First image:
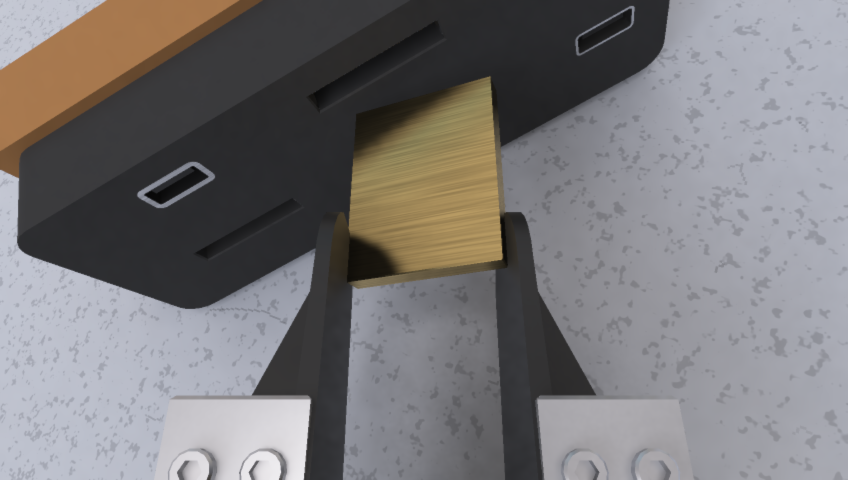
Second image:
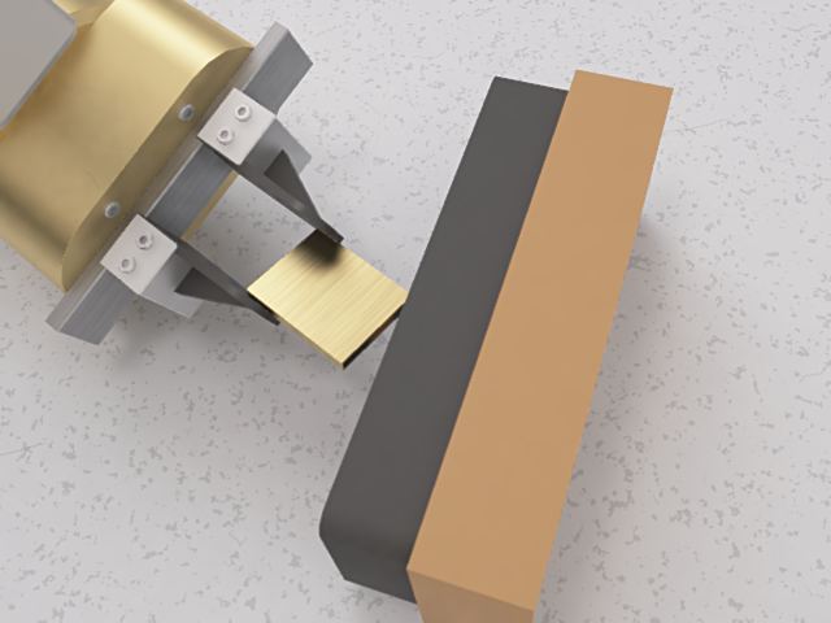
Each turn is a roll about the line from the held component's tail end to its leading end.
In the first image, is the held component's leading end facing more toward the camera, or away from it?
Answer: Away
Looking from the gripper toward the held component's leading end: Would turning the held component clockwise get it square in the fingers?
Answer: Yes
